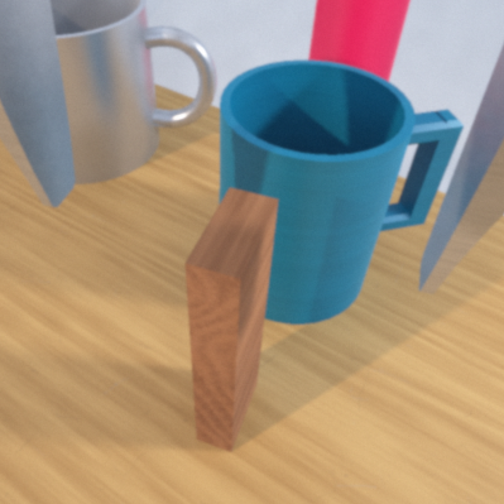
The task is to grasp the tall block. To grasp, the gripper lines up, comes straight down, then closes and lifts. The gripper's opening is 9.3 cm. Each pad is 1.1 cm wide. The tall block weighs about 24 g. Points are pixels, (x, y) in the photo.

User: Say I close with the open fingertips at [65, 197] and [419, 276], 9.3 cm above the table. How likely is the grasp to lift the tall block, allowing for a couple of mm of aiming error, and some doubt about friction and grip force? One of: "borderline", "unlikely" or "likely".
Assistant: borderline
